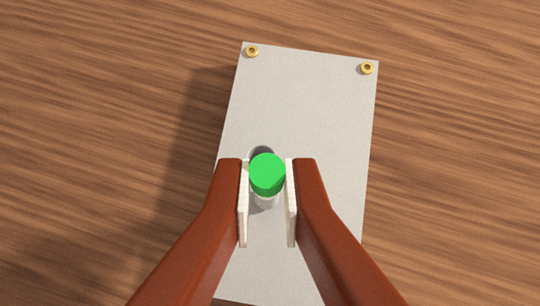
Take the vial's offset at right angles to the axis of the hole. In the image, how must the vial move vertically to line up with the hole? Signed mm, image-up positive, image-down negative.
+18.9 mm
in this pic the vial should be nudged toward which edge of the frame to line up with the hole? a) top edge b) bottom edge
a
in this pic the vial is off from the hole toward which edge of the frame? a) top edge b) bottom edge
b
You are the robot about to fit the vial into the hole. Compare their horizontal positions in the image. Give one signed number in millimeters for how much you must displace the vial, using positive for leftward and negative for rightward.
+2.8 mm
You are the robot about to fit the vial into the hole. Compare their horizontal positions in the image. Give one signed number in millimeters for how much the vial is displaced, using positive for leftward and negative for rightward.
-2.8 mm
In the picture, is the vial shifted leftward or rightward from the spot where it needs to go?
It's shifted rightward.
